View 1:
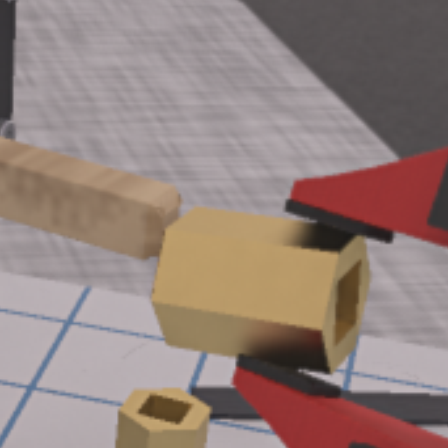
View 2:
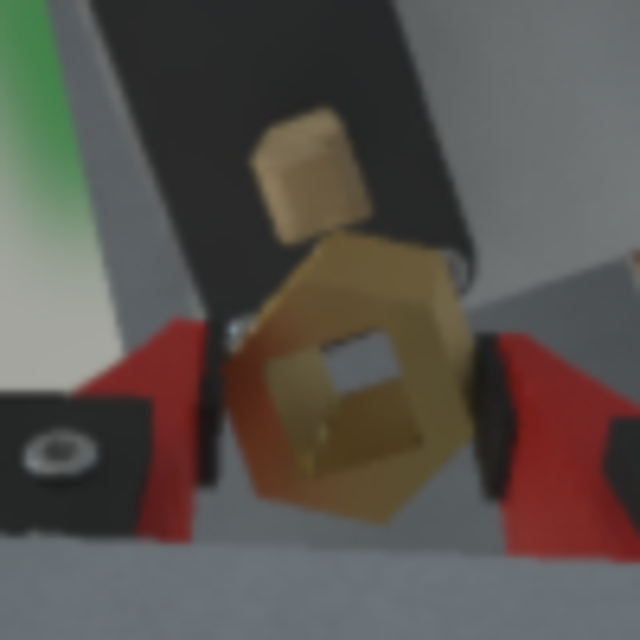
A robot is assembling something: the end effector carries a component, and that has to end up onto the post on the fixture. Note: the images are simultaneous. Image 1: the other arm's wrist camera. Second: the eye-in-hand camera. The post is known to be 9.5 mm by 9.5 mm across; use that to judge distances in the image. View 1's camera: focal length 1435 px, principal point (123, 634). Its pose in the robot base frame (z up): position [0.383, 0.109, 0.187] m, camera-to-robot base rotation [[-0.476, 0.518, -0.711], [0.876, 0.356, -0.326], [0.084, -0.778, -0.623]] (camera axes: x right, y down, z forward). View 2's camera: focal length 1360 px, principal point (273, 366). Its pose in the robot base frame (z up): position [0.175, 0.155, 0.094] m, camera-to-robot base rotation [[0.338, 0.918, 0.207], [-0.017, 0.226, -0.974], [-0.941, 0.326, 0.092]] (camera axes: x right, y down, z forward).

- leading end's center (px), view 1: (179, 276)
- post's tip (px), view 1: (170, 226)
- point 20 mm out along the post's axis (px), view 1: (288, 260)
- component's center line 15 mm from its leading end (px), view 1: (274, 291)
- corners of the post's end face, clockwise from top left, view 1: (162, 210), (184, 194), (179, 242), (157, 258)
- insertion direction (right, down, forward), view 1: [-0.88, -0.35, 0.32]
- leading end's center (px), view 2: (369, 331)
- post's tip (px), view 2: (312, 187)
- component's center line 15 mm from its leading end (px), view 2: (355, 370)
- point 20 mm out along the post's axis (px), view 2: (314, 208)
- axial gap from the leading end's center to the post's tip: 8.4 mm
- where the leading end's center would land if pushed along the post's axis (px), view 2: (365, 315)
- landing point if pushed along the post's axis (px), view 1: (129, 260)
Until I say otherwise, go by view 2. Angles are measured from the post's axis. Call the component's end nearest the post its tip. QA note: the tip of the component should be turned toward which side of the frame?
Left
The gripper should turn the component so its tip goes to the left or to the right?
So the tip goes to the left.
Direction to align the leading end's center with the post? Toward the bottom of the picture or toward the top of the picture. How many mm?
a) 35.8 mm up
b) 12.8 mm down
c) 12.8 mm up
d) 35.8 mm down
c
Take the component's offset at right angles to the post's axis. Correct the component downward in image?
No
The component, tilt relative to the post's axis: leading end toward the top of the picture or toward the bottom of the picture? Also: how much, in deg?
up, 1.6°
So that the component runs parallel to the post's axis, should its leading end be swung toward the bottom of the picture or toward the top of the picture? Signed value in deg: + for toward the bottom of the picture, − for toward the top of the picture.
1.6
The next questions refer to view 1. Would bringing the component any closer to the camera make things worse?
Yes
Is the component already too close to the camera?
Yes
